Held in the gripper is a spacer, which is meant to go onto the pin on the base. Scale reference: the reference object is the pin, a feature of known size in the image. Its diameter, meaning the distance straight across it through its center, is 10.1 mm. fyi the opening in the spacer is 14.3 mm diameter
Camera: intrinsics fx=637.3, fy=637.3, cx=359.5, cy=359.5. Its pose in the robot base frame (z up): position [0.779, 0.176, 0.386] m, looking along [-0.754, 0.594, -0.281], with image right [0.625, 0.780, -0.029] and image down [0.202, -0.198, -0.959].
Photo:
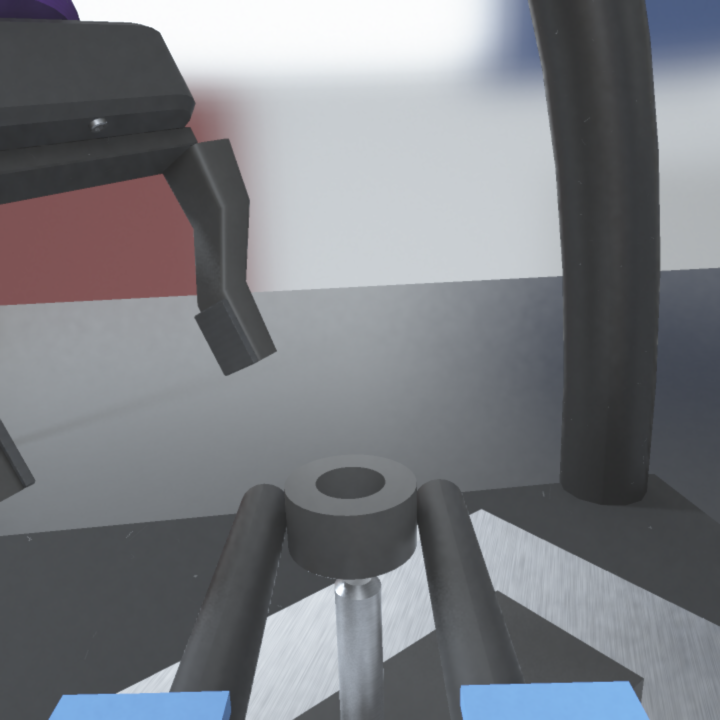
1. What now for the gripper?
It's lined up and straight, so slide it straight on.

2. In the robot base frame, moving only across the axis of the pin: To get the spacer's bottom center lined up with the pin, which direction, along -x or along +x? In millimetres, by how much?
0.3 mm +x

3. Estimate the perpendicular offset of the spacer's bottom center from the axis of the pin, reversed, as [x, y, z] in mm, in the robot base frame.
[0.3, 0.7, 0.0]

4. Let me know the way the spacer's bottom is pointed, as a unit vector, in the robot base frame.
[0.01, 0.00, -1.00]

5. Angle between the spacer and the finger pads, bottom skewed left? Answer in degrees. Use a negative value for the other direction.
-0.1

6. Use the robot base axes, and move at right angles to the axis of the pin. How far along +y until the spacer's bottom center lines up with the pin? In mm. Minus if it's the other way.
0.7

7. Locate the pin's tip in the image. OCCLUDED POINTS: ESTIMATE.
(357, 576)

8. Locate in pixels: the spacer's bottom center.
(352, 541)

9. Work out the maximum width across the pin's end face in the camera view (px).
28

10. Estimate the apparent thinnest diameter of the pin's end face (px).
17

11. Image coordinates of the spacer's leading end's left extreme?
(288, 544)

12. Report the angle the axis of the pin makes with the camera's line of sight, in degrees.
54.9

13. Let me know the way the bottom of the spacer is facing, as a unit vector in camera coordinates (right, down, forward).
[0.03, 0.96, 0.27]

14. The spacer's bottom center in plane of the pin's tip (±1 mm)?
No

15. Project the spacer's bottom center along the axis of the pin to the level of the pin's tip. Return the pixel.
(354, 577)

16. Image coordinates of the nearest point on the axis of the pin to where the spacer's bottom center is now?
(356, 541)
